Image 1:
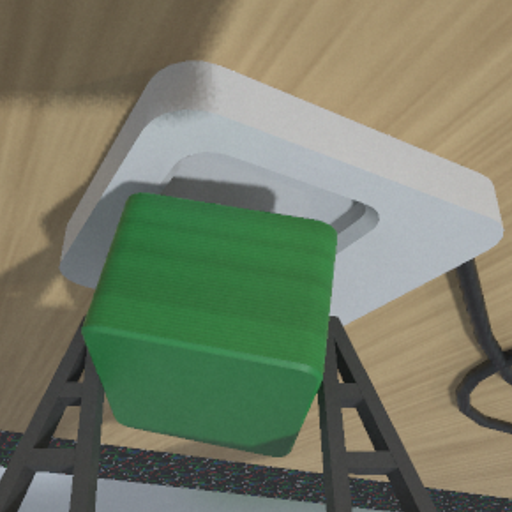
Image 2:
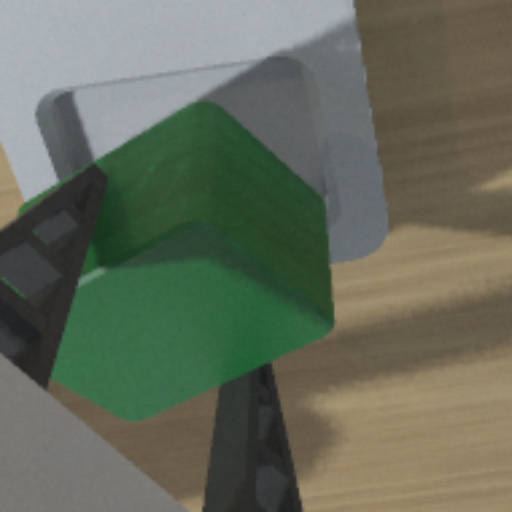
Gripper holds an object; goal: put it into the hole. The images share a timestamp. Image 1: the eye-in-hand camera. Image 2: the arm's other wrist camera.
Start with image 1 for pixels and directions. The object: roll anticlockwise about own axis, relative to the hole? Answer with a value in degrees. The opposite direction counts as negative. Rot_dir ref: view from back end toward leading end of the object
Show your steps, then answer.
Across its leading end, its midline runs from [141, 261] to [315, 291]
Matched to the hole, that would run from [147, 240] to [300, 309]
So it's rolled about 27° anticlockwise
So: 27

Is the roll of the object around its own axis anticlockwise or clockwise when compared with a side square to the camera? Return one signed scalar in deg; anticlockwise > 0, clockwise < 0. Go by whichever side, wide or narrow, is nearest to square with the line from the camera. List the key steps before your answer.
Across its leading end, its midline runs from [141, 261] to [315, 291]
Square to the camera, that would run from [140, 257] to [314, 295]
So it's rolled about 4° anticlockwise
So: 4

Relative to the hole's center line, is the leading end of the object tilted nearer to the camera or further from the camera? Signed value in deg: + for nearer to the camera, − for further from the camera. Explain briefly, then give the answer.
Leading end at [226, 276]
20 mm back along its center line: [201, 393]
If it were straight, that would be at [223, 399]
The difference has a component of 2.8 px nearer to the camera
At about 1.99 px/mm, that's 2.8 / 1.99 = 1.4 mm
Its back end leans asin(1.4 / 20) = 4° that way, so its leading end points further from the camera
So: -4

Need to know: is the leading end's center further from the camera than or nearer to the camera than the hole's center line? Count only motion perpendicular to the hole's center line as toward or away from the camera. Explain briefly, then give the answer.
Image 1: leading end at [226, 276], hole at [229, 246]
Image 2: leading end at [173, 206], hole at [192, 165]
Let g be the gap along the axis, d the offset away from image 1's camera, and s the offset to the right in image 1
s ≈ -0.2 mm
In image 1 it looks 4.9 mm out along the axis: 0.86 g + 0.5 d = 4.9
In image 2 it looks 6.5 mm out along the axis: 0.61 g - 0.59 d - 0.53 s = 6.5
Solving: g = 7.5 mm, d = -3.1 mm
So: Nearer

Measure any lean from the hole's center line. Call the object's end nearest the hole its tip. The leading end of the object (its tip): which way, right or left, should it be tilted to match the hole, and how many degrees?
Left, 9°

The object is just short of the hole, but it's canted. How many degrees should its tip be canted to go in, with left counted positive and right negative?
+9°

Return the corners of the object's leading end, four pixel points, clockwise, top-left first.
[129, 189], [336, 222], [299, 341], [149, 313]

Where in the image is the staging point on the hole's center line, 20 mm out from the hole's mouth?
[226, 357]

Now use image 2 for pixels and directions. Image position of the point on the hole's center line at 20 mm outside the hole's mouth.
[178, 255]

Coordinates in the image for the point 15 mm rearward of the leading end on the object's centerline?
[165, 291]

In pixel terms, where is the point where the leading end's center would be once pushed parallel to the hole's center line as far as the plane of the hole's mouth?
[179, 175]

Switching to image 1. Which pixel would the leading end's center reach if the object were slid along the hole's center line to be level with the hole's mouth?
[228, 236]

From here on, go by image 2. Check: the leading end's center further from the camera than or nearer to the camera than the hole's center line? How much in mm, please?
2.4 mm further

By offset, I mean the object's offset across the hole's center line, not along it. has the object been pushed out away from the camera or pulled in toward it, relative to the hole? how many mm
pushed out away from the camera, 2.4 mm
